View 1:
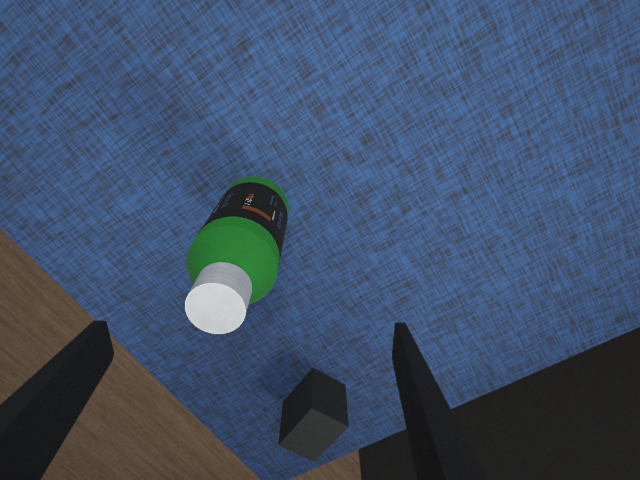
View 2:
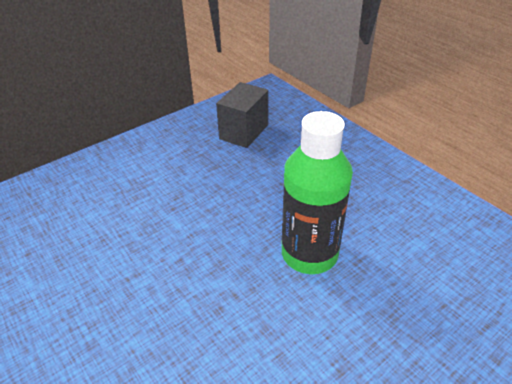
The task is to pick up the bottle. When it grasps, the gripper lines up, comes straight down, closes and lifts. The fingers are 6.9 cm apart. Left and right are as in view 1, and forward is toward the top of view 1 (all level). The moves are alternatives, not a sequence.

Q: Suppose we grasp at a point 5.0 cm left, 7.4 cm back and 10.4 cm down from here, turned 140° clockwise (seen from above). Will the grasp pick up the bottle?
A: No.

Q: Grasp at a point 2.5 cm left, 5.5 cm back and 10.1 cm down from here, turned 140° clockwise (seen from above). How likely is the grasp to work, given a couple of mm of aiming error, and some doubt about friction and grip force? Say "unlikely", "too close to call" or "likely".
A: too close to call

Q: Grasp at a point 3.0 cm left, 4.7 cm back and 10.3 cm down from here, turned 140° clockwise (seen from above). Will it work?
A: Yes.
